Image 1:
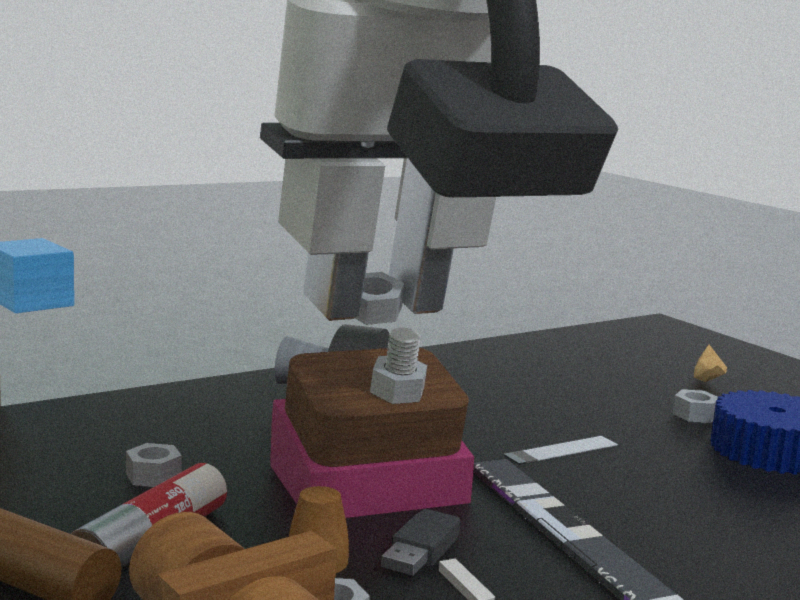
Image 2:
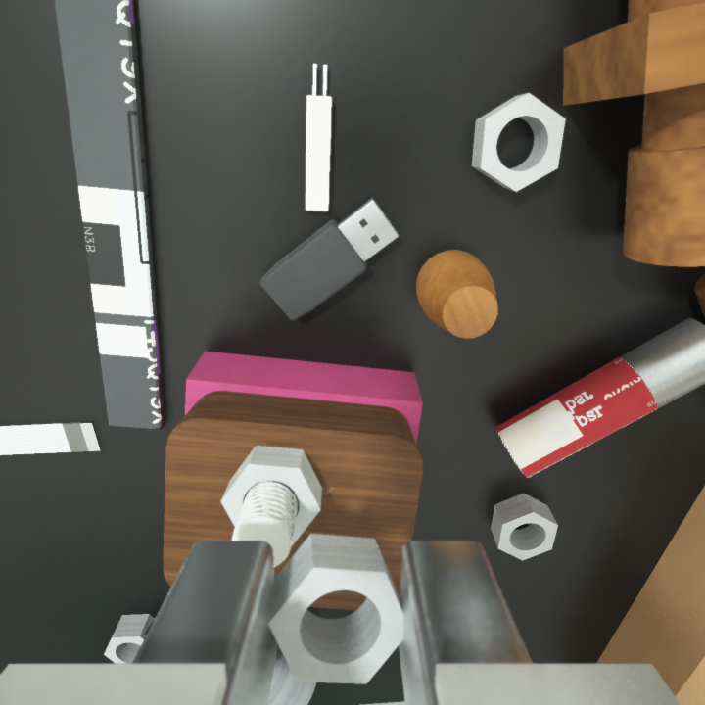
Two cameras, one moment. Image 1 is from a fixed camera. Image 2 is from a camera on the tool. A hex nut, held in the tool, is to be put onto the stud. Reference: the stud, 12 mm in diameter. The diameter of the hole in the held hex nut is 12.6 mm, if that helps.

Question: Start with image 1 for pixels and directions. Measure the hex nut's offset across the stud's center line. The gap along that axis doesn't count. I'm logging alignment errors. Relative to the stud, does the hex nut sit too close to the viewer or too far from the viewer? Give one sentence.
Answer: It sits too close to the viewer.
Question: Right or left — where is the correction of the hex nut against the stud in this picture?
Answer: Right
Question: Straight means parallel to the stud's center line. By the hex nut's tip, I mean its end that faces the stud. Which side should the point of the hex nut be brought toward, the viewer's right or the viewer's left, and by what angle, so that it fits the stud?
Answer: The viewer's left, 3°
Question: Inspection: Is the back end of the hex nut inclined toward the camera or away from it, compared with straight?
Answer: The back end is inclined 6° toward the camera.
